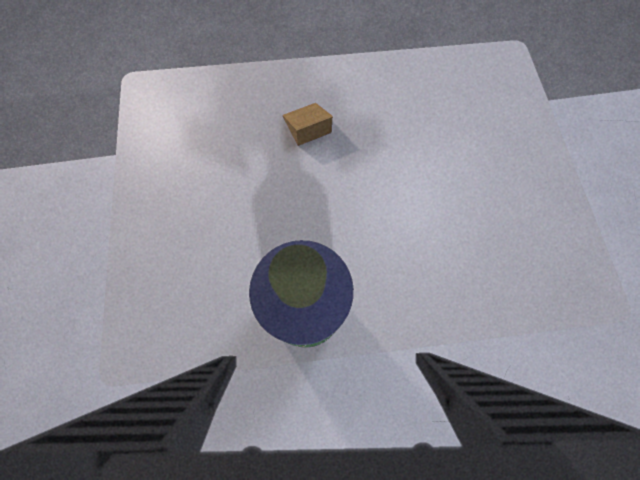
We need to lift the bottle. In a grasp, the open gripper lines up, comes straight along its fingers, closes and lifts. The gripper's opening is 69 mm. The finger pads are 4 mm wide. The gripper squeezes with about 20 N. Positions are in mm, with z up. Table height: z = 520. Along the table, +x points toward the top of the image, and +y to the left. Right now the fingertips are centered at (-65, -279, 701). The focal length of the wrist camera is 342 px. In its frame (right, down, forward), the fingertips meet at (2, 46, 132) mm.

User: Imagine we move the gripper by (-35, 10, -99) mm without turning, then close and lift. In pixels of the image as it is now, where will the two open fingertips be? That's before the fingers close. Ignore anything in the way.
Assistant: (250, 416) and (360, 414)

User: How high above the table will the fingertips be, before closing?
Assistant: 82 mm

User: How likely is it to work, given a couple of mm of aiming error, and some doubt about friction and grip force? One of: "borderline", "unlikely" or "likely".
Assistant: unlikely
